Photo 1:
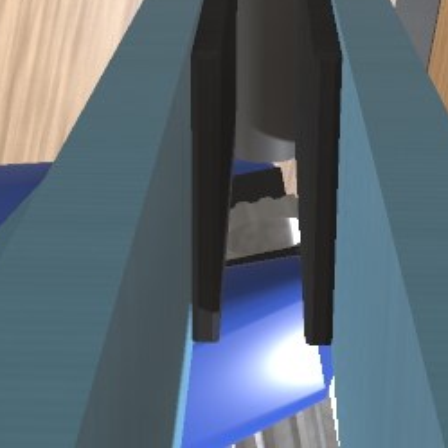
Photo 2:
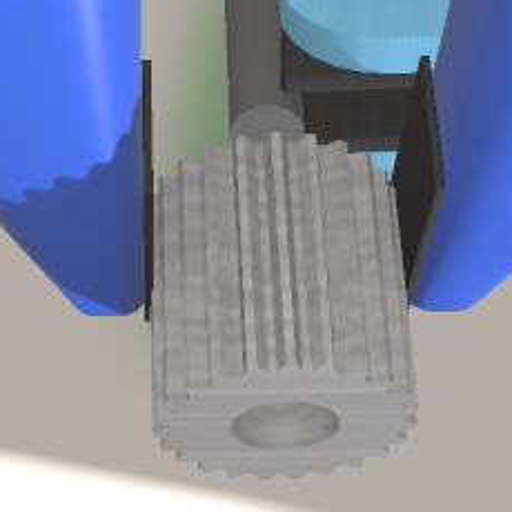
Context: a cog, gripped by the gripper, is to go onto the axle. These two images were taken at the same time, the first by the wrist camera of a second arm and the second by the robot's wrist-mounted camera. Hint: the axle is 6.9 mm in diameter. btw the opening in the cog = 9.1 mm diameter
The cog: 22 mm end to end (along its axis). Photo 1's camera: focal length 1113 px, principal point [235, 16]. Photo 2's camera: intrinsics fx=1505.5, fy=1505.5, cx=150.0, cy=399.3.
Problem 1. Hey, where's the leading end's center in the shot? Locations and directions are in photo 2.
[271, 206]
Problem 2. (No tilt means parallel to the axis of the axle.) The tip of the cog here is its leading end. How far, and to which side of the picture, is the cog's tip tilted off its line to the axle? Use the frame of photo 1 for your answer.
10.0° to the left
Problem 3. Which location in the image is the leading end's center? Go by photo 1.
[266, 235]
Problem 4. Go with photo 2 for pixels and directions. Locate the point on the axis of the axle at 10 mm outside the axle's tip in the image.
[271, 211]
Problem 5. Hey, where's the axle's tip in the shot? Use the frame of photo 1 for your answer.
[265, 151]
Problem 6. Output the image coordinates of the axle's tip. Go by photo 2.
[266, 133]
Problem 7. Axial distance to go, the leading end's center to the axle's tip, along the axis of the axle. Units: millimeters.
9.2 mm
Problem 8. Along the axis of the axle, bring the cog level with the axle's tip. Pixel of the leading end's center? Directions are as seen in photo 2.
[266, 135]
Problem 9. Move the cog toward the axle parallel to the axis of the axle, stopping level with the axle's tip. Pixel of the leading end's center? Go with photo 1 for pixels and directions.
[267, 151]
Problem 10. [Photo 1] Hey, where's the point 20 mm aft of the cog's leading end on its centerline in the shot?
[296, 404]
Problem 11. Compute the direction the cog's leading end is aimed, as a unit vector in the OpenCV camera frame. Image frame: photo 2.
[-0.02, -0.89, 0.45]
